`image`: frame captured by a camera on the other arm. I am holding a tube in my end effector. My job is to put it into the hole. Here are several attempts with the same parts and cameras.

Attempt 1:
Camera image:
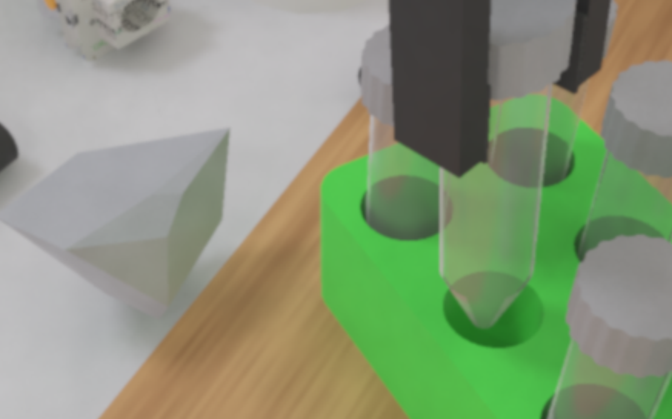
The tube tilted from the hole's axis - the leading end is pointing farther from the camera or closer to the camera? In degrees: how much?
0 degrees
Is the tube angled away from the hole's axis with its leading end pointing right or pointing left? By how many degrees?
5 degrees right
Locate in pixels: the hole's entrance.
(493, 308)
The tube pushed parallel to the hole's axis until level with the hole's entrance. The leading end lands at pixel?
(483, 322)
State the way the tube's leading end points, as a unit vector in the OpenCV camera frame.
[0.09, 0.62, 0.78]

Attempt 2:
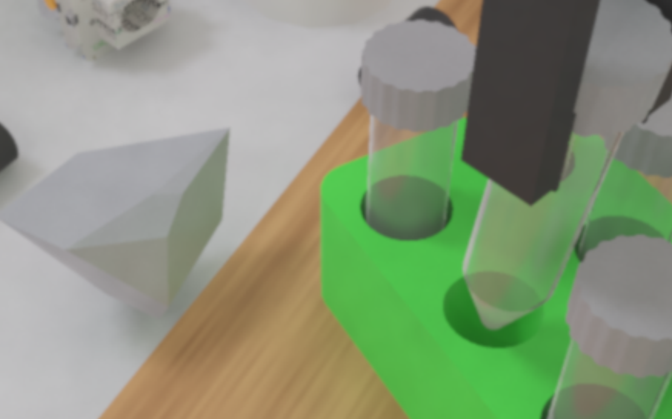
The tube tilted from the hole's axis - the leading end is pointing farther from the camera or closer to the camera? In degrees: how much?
4 degrees farther
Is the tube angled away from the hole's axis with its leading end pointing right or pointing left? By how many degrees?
5 degrees left
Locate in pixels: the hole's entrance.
(493, 308)
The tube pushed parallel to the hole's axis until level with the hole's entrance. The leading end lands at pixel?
(490, 329)
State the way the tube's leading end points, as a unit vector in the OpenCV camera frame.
[-0.06, 0.53, 0.85]

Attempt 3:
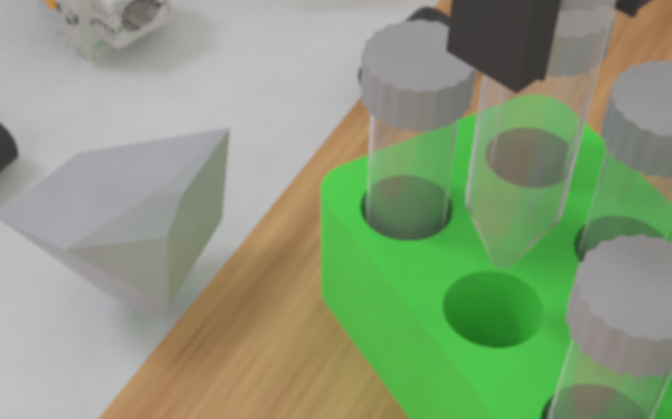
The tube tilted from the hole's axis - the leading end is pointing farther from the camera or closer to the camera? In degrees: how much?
0 degrees
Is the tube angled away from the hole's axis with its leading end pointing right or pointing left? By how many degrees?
0 degrees
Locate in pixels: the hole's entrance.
(493, 308)
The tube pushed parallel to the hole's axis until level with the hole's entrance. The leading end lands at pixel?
(493, 308)
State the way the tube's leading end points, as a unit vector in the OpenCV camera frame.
[0.00, 0.60, 0.80]

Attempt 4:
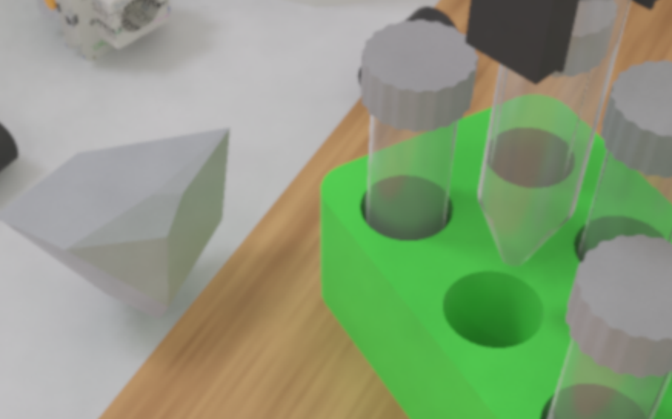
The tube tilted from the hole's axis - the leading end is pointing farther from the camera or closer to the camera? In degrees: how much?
1 degree closer
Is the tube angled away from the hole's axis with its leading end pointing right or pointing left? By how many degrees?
0 degrees
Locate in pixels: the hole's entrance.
(493, 308)
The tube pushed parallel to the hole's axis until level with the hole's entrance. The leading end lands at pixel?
(503, 305)
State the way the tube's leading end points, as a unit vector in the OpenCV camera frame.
[-0.01, 0.62, 0.78]

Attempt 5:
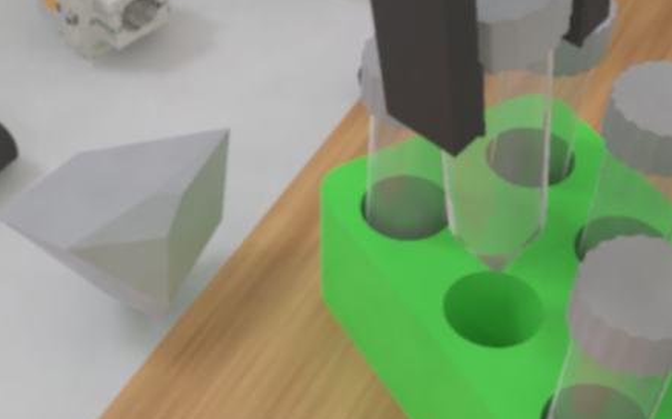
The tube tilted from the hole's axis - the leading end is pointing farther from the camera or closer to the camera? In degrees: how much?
10 degrees farther
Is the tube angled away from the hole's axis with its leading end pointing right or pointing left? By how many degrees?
7 degrees right
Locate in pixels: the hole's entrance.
(493, 308)
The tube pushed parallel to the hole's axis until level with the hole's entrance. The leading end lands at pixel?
(489, 303)
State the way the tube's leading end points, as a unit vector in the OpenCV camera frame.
[0.16, 0.48, 0.86]
